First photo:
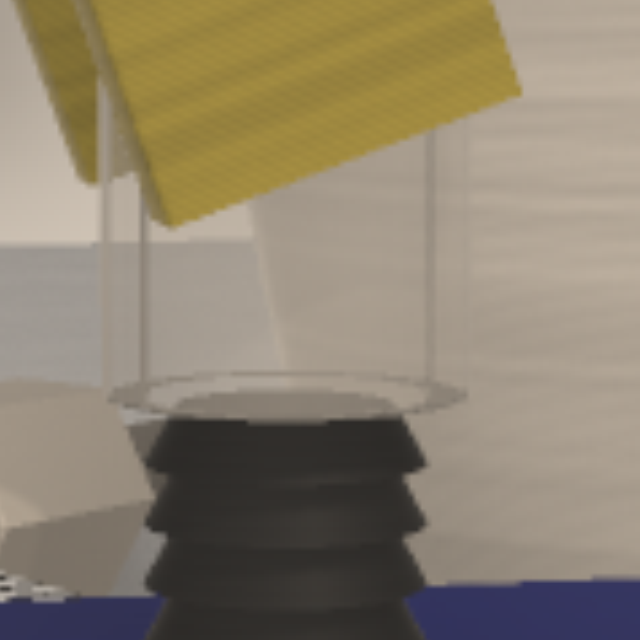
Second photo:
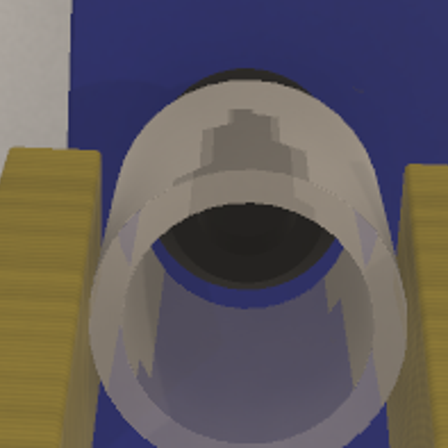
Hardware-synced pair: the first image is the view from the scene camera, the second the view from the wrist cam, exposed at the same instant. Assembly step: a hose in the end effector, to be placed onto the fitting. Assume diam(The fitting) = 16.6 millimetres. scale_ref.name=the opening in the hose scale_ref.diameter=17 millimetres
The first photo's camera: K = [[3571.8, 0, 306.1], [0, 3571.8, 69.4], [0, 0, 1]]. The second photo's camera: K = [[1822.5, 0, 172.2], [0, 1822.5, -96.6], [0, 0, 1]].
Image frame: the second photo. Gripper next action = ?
It's lined up and straight, so guide it straight on.
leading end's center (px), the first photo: (286,395)
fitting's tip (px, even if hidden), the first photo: (285,405)
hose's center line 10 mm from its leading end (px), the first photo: (286,224)
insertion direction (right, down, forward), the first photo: [0.00, 1.00, 0.05]
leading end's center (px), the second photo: (247,208)
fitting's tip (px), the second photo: (246,206)
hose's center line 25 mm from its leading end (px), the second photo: (247,321)
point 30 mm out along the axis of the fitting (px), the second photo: (248,345)
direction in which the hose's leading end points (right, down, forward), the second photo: [0.04, -0.14, 0.99]
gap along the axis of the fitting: 1 mm
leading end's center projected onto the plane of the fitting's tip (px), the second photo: (247,206)
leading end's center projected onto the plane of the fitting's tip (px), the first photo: (286,405)
